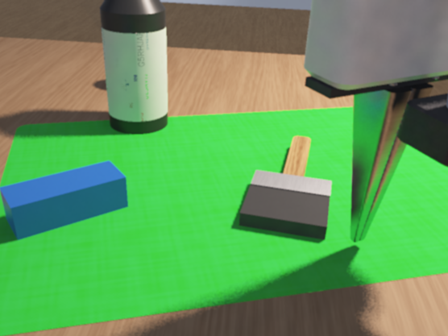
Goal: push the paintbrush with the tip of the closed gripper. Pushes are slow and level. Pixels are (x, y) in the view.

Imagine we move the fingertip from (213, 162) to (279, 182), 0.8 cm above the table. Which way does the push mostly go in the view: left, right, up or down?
right

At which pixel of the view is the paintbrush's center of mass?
(291, 187)

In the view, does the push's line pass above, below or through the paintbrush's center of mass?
Through it

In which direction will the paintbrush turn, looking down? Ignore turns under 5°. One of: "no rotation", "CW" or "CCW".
no rotation
